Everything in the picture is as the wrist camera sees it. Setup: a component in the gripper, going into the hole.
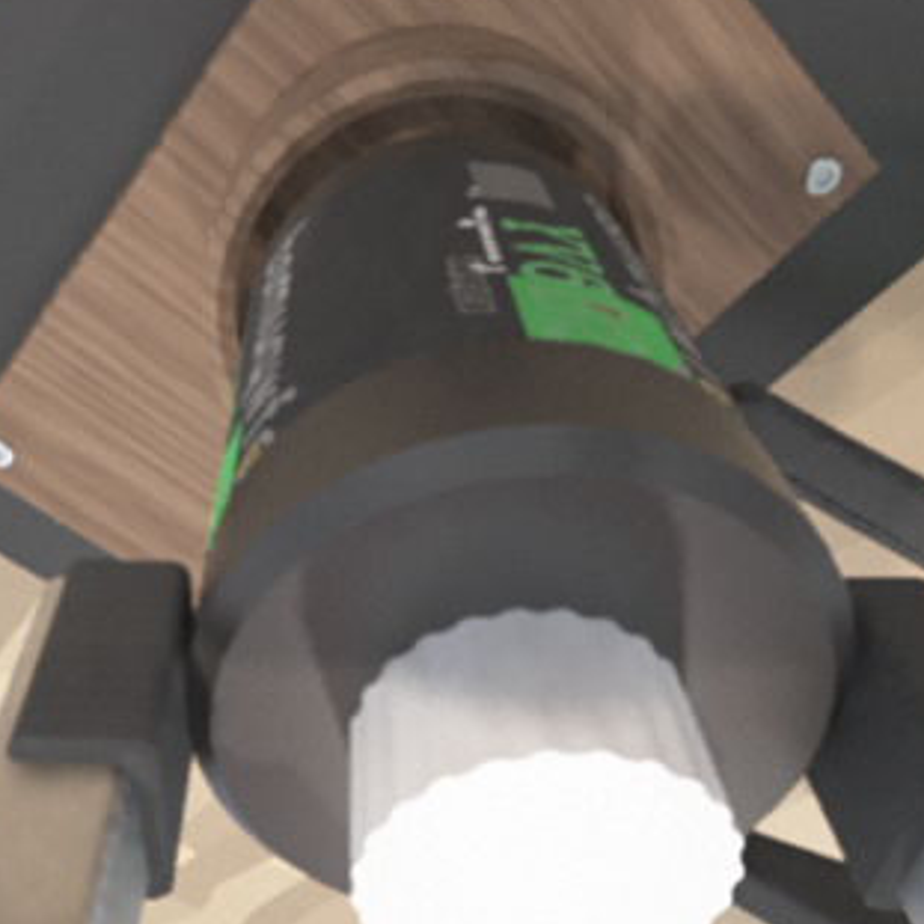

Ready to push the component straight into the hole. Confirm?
Yes. It's lined up and straight, so guide it straight in.

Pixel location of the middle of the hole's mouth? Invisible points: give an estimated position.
(439, 327)

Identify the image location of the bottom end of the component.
(439, 335)

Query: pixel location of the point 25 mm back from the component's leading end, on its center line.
(459, 437)

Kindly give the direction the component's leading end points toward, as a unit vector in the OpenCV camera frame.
[-0.01, -0.64, 0.77]

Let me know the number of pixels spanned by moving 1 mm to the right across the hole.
8.4

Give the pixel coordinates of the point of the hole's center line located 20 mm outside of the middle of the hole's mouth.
(453, 403)

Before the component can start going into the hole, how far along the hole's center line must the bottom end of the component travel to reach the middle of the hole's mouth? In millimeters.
3 mm

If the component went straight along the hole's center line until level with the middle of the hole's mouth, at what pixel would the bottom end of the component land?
(437, 325)
